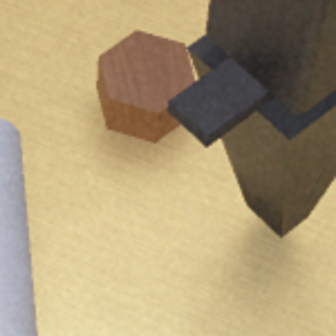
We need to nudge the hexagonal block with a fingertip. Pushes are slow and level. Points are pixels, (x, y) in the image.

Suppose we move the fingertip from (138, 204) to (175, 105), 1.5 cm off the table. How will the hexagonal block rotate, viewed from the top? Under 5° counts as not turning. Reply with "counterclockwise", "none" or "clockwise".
counterclockwise
